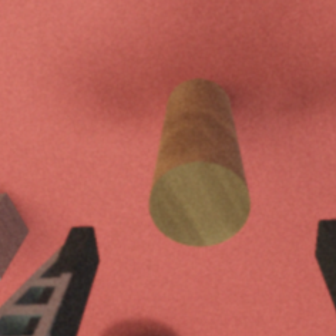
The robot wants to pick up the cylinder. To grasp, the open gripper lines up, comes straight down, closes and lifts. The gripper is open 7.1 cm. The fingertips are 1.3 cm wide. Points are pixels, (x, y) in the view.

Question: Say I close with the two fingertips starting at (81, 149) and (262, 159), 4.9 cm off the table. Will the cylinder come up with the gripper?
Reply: Yes.
